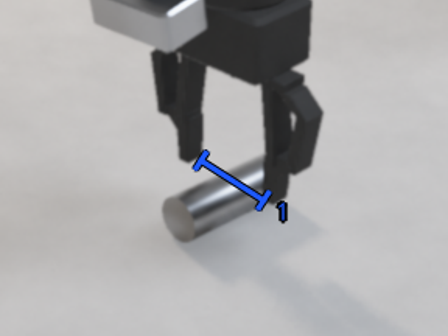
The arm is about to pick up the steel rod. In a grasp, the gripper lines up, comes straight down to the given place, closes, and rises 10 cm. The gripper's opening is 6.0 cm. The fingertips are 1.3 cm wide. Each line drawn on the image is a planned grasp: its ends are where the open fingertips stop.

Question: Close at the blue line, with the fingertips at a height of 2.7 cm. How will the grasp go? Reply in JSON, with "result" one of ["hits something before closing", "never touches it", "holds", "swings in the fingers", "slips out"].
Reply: {"result": "slips out"}
